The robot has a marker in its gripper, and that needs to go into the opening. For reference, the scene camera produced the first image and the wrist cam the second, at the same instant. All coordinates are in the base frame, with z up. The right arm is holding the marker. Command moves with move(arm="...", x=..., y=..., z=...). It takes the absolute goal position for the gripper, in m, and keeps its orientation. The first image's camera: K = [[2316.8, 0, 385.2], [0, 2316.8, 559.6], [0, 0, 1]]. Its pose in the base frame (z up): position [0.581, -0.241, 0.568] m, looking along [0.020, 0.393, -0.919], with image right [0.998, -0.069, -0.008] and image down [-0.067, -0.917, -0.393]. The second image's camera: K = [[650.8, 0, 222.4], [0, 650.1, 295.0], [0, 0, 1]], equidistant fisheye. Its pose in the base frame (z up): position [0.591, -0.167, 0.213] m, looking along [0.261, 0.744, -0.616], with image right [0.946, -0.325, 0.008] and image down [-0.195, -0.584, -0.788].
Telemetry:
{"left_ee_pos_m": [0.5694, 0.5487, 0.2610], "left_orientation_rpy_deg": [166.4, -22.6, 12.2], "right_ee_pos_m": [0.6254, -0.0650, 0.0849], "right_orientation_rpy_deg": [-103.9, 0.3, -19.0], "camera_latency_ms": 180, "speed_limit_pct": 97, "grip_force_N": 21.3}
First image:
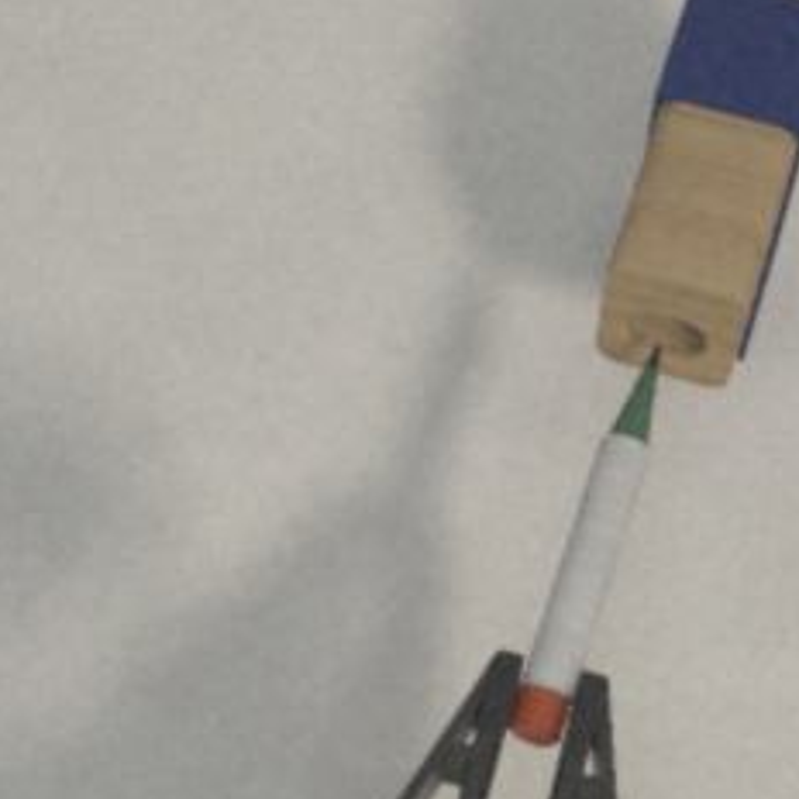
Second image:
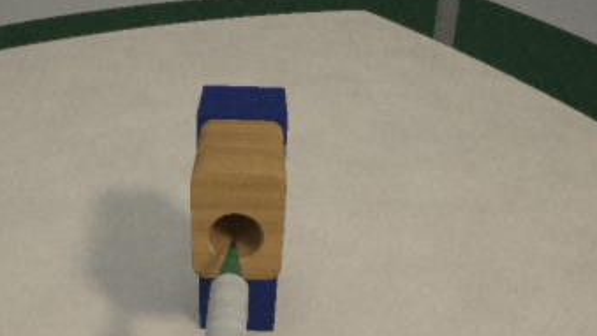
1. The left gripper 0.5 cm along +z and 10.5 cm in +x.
move(arm="left", x=0.6744, y=0.5487, z=0.2660)
